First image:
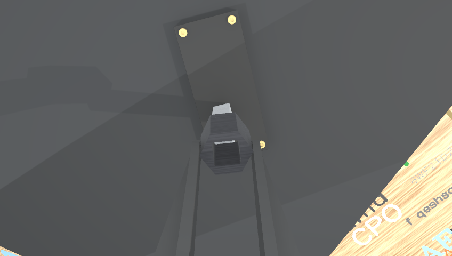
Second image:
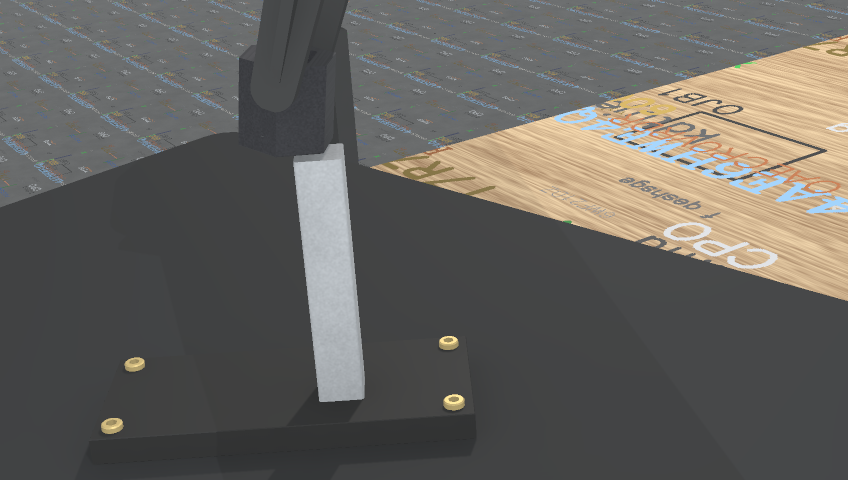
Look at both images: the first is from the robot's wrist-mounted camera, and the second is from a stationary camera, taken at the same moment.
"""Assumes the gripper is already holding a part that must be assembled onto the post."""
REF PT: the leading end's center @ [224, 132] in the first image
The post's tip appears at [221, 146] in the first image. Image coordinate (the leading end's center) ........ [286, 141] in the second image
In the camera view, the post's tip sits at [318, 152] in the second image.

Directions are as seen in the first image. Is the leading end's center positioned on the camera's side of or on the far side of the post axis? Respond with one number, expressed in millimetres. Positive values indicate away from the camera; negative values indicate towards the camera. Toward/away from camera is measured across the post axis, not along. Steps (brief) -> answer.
The first image: leading end at [224, 132], post at [221, 146]
The second image: leading end at [286, 141], post at [318, 152]
Let g be the gap along the axis, d the offset away from the first image's camera, and s the offset to the right in the first image
s ≈ 1.5 mm
In the first image it looks -7.9 mm out along the axis: 0.36 g + 0.93 d - 0.01 s = -7.9
In the second image it looks 3.7 mm out along the axis: 0.95 g - 0.11 d + 0.31 s = 3.7
Solving: g = 2.3 mm, d = -9.4 mm
Final answer: -9.4

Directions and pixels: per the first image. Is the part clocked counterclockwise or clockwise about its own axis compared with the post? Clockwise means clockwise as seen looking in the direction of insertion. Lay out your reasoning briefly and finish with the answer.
Across its leading end, its midline runs from [202, 134] to [247, 130]
Matched to the post, that would run from [203, 137] to [247, 127]
So it's rolled about 8° clockwise
Final answer: clockwise

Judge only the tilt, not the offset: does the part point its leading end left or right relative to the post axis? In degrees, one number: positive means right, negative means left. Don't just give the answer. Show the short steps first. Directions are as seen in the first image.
Leading end at [224, 132]
20 mm back along its center line: [226, 149]
If it were straight, that would be at [224, 145]
The difference has a component of 1.6 px right
At about 2.04 px/mm, that's 1.6 / 2.04 = 0.8 mm
Its back end leans asin(0.8 / 20) = 2° that way, so its leading end points left
Final answer: -2

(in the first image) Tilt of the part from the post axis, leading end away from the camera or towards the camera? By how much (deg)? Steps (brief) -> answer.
If it were straight, the part would be seen about 19° from end-on
It's seen about 25° from end-on
Its back end leans 25 - 19 = 6° away from the camera, so its leading end points towards the camera
Final answer: 6 deg towards
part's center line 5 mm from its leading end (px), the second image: [286, 124]
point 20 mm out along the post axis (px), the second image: [311, 79]
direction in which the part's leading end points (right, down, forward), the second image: [-0.06, 0.92, 0.38]
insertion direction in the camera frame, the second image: [0.06, 0.92, 0.39]
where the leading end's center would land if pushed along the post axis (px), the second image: [287, 150]
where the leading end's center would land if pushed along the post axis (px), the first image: [224, 131]

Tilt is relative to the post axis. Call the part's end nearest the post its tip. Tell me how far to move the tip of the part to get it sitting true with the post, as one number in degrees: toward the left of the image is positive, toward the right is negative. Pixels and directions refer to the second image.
-7°

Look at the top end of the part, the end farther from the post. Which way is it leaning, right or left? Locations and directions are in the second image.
Right
